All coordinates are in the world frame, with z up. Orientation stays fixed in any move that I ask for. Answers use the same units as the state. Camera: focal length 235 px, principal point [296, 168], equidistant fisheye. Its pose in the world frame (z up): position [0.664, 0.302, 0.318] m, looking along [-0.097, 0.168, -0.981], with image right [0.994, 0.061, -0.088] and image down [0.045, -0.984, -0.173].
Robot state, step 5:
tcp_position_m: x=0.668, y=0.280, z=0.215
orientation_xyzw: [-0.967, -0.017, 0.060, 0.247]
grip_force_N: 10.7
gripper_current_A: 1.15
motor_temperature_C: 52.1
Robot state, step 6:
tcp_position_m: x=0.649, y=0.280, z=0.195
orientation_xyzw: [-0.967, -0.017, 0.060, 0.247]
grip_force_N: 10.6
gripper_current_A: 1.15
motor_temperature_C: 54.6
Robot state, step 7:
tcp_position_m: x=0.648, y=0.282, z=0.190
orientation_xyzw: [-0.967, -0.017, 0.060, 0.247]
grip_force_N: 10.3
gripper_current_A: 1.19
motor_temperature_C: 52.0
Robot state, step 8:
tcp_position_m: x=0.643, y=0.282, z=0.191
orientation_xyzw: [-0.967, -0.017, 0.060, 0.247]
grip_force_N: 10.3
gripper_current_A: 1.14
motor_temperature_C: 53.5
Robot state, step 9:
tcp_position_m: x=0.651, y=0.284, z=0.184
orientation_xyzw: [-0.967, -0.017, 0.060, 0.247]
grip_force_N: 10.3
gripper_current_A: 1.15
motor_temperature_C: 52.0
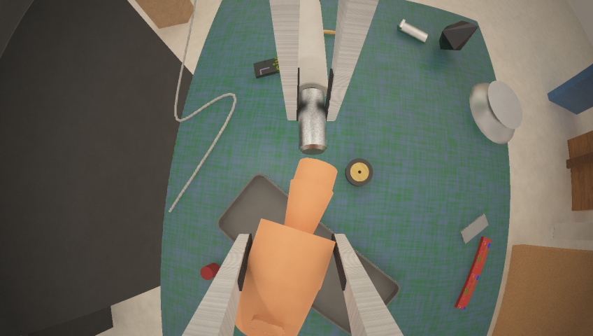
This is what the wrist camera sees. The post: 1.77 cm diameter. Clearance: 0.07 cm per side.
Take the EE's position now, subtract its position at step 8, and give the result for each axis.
x=0.008, y=0.002, z=-0.007
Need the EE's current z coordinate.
0.184
